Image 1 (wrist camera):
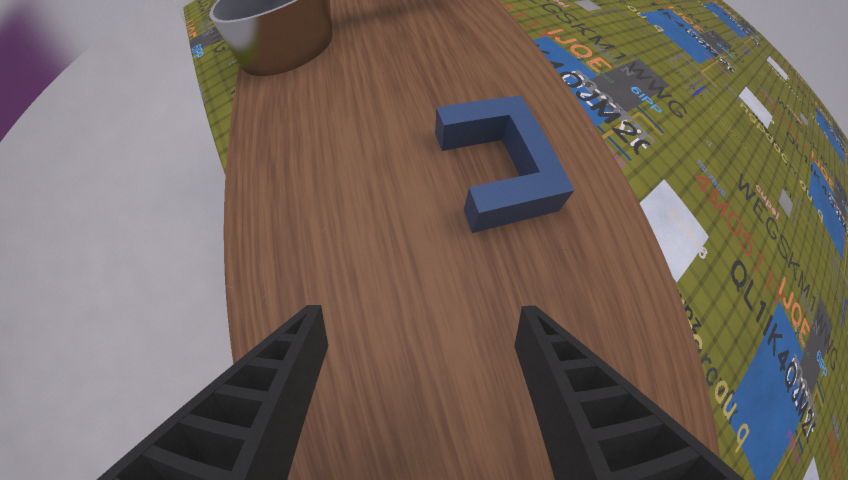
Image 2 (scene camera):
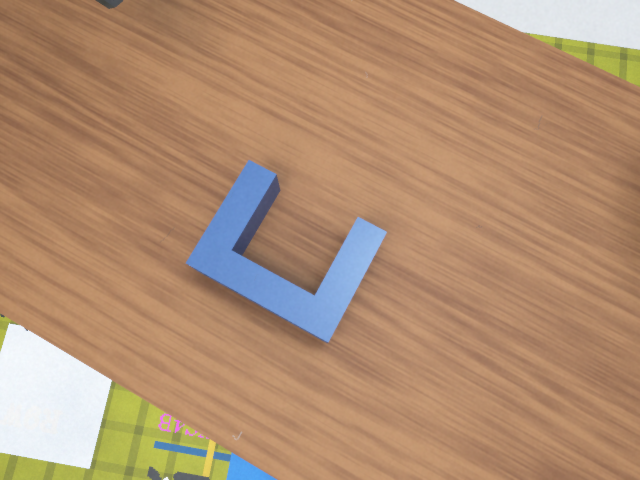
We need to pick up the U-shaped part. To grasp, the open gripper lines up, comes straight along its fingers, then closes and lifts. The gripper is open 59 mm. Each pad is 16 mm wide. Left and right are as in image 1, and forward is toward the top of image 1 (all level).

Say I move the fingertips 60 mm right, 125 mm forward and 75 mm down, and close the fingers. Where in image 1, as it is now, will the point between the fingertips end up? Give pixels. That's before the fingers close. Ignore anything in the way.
(512, 150)

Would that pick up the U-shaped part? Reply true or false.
true

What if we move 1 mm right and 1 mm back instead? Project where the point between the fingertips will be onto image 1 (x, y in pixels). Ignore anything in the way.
(425, 332)

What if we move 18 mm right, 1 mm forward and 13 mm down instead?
(474, 329)

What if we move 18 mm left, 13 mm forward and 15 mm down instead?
(371, 297)

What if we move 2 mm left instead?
(413, 329)

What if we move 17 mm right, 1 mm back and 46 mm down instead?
(460, 344)

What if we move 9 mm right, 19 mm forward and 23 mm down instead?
(444, 286)

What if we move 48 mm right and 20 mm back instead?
(575, 386)
